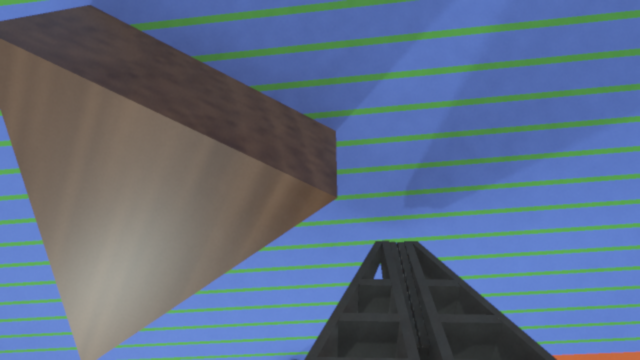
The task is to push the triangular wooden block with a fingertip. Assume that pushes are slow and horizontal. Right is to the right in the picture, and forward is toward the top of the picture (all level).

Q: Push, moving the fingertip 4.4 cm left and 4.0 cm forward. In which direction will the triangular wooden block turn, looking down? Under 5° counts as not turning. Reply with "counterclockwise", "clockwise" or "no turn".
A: counterclockwise

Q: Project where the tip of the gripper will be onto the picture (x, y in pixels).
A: (217, 107)

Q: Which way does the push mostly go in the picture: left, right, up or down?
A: left
